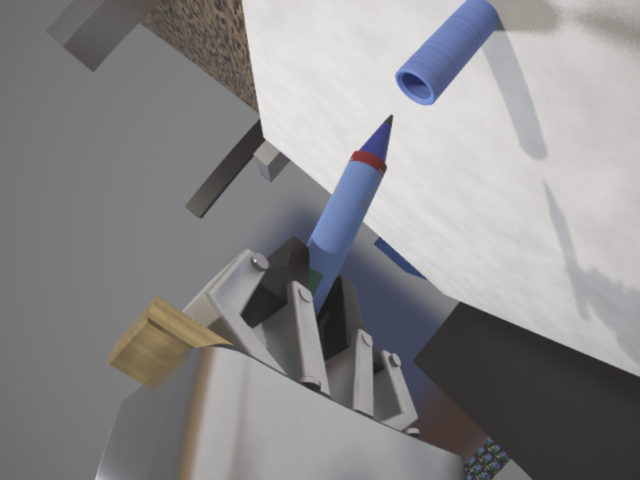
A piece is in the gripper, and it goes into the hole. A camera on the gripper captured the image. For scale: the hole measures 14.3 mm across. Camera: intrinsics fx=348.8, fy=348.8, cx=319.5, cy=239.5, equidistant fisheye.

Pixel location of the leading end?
x=391, y=115

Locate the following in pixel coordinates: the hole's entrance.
x=414, y=88

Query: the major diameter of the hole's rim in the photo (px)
35

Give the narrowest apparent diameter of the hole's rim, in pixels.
17

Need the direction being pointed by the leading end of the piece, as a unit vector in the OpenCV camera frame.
[0.44, -0.89, 0.13]

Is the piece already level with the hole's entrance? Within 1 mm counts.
no

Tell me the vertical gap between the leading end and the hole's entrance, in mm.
17.1

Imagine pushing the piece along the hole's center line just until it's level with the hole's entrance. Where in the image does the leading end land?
x=416, y=87

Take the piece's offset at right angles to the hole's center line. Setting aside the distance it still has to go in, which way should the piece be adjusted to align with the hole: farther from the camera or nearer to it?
Farther

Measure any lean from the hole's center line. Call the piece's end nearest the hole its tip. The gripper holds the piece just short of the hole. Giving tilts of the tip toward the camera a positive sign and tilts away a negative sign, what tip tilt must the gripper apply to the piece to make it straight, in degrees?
+7°

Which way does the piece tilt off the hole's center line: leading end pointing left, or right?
left
